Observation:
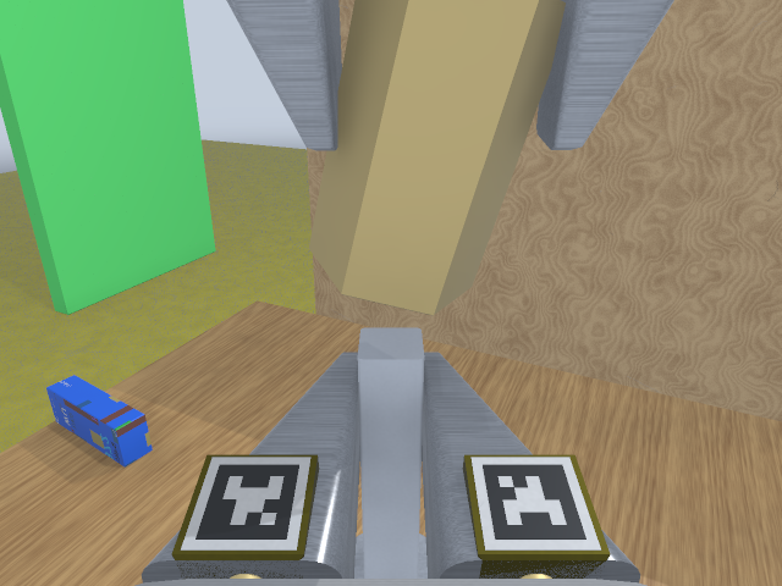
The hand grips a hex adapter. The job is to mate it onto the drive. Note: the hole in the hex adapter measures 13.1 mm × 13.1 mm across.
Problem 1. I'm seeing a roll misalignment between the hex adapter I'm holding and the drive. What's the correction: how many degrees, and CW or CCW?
2° CCW
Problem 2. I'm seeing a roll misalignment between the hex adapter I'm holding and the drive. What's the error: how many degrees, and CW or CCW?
2° CW
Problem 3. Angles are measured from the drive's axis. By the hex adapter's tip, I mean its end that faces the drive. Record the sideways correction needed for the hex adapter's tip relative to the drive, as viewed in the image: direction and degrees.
Right, 14°
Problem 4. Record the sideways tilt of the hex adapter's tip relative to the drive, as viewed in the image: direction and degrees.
Left, 14°
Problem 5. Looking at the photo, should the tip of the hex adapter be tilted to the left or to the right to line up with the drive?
To the right.
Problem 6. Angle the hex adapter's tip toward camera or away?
toward
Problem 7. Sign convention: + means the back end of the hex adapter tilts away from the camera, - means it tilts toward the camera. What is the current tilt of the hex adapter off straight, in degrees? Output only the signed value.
-6
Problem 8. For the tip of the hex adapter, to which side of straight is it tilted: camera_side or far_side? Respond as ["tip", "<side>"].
["tip", "far_side"]
